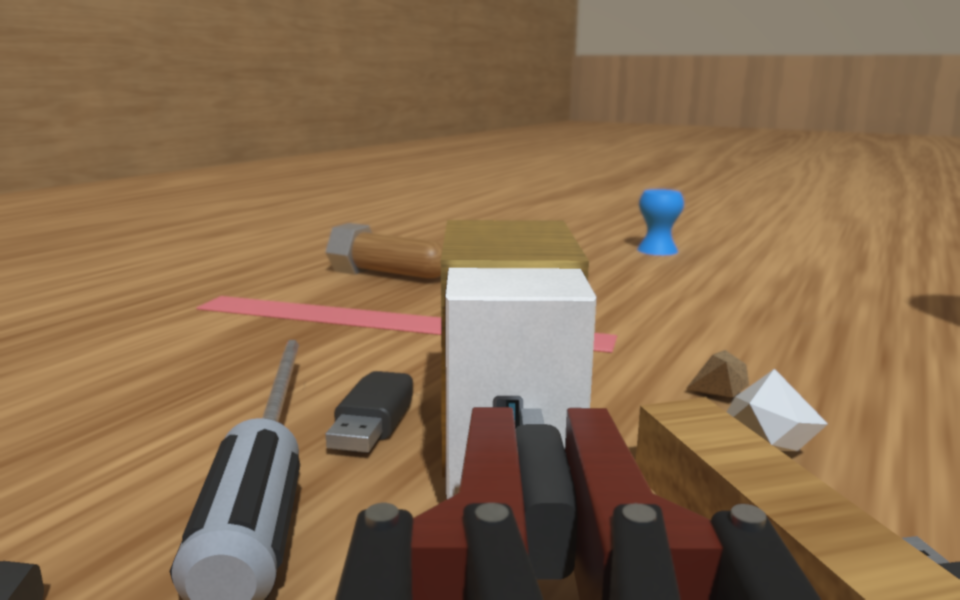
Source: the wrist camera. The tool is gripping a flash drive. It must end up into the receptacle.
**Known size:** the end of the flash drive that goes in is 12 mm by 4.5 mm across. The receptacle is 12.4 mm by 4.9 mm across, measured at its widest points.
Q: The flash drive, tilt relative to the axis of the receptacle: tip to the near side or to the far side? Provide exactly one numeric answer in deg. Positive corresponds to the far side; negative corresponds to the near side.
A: 0

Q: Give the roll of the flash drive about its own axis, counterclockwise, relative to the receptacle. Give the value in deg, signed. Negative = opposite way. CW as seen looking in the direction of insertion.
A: 0

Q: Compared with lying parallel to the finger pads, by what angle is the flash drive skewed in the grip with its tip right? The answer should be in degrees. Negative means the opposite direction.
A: -1

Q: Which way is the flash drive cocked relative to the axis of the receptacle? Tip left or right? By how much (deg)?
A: 0°

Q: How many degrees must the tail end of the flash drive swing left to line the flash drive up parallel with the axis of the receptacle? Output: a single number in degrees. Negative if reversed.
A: 0

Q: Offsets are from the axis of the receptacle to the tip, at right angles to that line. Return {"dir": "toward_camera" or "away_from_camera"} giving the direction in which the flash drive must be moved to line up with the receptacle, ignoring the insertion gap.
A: {"dir": "toward_camera"}

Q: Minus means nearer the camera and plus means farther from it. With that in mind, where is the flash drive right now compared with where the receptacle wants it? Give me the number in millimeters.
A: +2.4 mm
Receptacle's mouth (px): [507, 425]
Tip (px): [530, 433]
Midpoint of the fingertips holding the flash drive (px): [538, 461]
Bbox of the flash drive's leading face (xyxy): [519, 407, 541, 458]
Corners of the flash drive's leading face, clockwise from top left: [520, 407], [541, 407], [539, 457], [519, 458]
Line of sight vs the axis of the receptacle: 27°
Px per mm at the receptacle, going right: 4.6
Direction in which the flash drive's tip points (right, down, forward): [-0.02, -0.29, 0.96]
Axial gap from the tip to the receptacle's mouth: 0.2 mm
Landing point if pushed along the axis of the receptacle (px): [529, 432]
